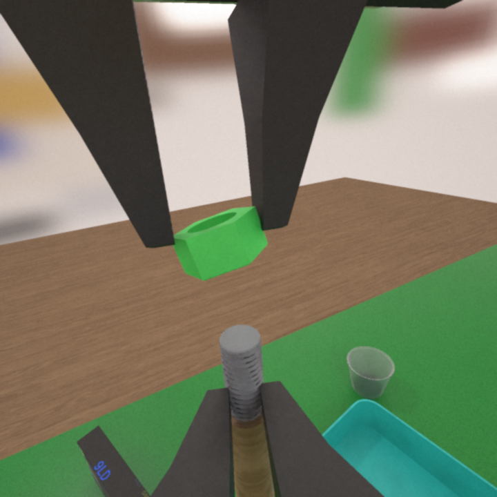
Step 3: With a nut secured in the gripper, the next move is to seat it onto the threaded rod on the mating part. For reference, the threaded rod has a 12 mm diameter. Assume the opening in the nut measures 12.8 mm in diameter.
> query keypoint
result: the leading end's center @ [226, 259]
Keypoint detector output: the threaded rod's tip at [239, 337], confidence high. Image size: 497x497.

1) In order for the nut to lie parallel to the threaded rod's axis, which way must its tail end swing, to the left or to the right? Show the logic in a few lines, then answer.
Leading end at [226, 259]
10 mm back along its center line: [212, 222]
If it were straight, that would be at [222, 221]
The difference has a component of 10.9 px to the left
At about 4.17 px/mm, that's 10.9 / 4.17 = 2.6 mm
Its tail end leans asin(2.6 / 10) = 15° that way, so its leading end points to the right
So: Right

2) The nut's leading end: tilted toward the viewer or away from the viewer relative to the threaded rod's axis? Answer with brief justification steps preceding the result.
Leading end at [226, 259]
10 mm back along its center line: [212, 222]
If it were straight, that would be at [222, 221]
The difference has a component of 1.7 px away from the viewer
At about 1.3 px/mm, that's 1.7 / 1.3 = 1.3 mm
Its tail end leans asin(1.3 / 10) = 7° that way, so its leading end points toward the viewer
So: Toward

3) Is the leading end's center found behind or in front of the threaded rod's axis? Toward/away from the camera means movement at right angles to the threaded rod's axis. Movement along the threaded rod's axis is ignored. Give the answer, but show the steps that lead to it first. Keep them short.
Leading end at [226, 259], threaded rod at [239, 337]
Gap along the axis ≈ 23.8 mm
Pushed straight on, it lands at [234, 334]
Its miss has a component of 3.2 px away from the viewer
Scale that way ≈ 2.37 px/mm
Offset = 3.2 / 2.37 = 1.4 mm
So: Behind
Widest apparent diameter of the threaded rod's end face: 41 px
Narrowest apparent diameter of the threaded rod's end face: 27 px
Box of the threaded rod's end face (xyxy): [219, 324, 260, 352]
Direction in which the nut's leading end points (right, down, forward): [0.34, 0.90, 0.29]
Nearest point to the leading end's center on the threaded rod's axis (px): [232, 261]
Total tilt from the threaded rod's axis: 17 degrees
